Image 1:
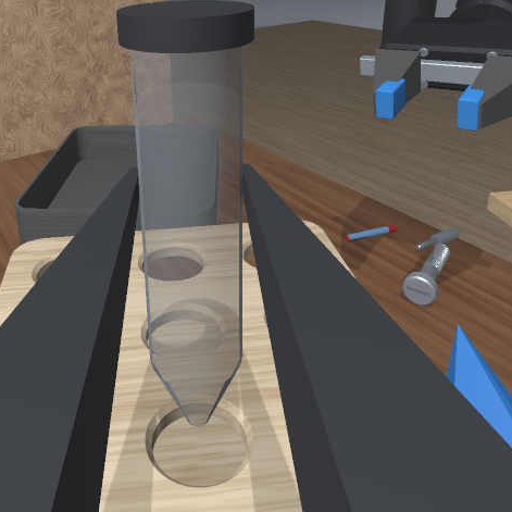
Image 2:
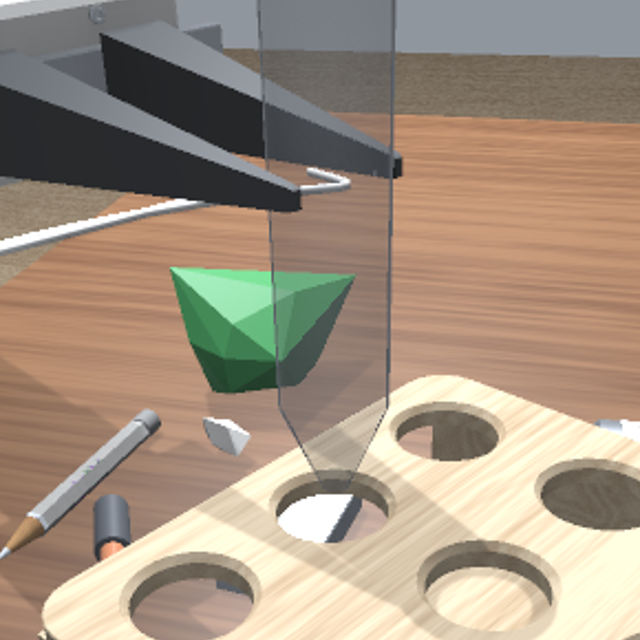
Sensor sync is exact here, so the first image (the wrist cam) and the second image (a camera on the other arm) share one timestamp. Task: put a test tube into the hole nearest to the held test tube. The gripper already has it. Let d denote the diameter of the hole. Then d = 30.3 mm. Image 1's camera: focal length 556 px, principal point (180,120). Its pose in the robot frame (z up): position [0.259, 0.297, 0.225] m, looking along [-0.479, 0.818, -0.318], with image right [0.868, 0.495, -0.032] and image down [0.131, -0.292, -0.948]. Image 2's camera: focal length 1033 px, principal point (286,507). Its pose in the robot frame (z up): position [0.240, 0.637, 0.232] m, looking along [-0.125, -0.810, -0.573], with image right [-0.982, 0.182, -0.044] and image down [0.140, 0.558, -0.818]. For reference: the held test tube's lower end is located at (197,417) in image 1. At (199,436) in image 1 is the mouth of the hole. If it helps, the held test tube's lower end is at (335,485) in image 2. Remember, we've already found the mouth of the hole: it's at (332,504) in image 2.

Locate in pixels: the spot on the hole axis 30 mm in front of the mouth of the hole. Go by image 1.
(197,359)

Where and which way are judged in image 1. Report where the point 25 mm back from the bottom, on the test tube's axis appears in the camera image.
(195,352)

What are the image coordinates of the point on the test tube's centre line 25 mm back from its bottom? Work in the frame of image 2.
(333,402)

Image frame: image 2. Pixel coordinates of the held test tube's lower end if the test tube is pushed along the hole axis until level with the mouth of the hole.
(335,505)

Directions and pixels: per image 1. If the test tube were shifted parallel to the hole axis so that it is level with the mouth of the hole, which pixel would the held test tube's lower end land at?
(198,433)

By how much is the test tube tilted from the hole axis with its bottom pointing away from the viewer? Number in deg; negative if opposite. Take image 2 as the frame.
0

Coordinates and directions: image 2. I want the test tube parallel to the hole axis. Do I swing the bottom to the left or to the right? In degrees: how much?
0°

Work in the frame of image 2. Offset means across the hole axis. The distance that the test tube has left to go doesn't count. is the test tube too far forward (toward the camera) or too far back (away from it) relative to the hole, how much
too far forward, 1 mm

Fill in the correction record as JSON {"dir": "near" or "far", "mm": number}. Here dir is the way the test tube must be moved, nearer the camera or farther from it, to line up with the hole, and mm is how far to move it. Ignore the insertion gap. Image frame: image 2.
{"dir": "far", "mm": 1}

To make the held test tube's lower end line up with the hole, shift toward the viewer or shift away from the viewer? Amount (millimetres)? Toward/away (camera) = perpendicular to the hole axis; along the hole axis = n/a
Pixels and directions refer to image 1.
1 mm toward

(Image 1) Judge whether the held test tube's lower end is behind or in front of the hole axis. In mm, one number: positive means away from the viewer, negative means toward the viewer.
1
